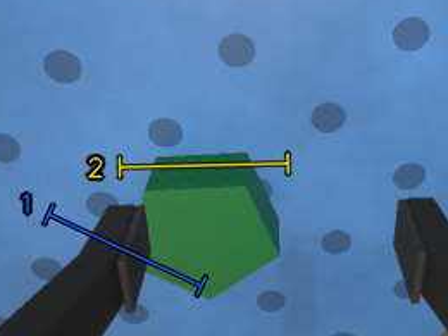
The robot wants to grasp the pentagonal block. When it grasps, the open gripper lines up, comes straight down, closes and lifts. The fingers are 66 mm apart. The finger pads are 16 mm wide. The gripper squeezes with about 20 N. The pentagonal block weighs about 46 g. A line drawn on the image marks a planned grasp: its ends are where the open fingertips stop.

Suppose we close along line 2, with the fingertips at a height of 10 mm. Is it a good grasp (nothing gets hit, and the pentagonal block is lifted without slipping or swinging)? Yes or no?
Yes
